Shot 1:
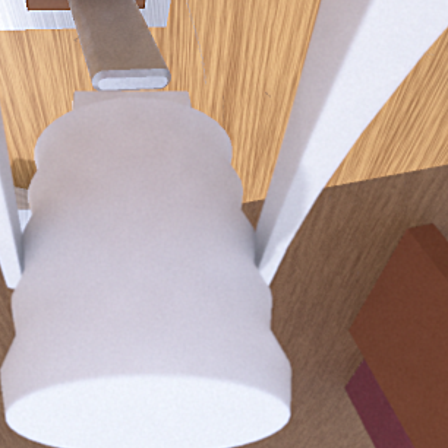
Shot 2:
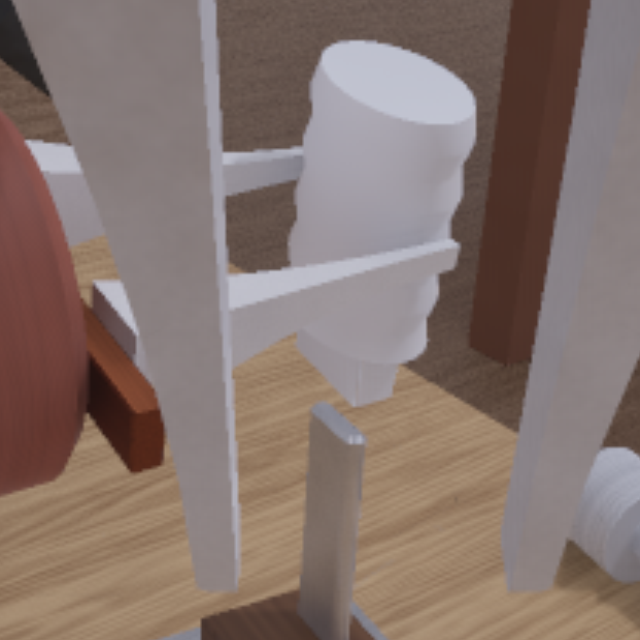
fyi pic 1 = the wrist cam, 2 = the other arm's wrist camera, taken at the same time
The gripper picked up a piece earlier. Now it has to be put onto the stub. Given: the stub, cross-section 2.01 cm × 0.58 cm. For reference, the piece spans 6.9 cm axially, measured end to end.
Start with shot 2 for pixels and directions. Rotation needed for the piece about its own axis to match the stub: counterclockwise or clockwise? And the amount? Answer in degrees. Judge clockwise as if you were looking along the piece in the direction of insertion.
Clockwise, 4°

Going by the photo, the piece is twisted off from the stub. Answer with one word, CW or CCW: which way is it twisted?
CCW

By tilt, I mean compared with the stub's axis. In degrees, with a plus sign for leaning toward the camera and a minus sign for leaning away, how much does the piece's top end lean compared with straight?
+9°

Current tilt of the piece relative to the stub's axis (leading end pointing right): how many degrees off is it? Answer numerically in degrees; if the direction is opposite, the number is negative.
-5

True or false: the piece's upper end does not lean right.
false

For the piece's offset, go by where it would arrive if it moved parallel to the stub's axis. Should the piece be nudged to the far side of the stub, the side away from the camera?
Yes

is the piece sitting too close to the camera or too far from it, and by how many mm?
too close to the camera, 4.9 mm
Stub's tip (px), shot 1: (133,83)
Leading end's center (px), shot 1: (130,110)
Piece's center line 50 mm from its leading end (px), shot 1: (140,298)
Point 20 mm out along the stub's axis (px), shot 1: (152,133)
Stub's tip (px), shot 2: (338,418)
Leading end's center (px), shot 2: (342,371)
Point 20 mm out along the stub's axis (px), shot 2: (343,341)
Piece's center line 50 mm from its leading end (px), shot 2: (380,171)
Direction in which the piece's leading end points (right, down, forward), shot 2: [-0.12, 0.76, 0.64]
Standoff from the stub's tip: 15.0 mm
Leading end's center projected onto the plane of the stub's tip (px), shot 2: (337,429)
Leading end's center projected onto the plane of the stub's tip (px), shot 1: (117,74)

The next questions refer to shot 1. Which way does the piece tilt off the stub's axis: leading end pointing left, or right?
Right

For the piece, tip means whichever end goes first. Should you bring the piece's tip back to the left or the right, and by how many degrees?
The left, 9°

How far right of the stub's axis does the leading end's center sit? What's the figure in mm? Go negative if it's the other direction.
-2.9

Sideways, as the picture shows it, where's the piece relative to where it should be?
Too far left
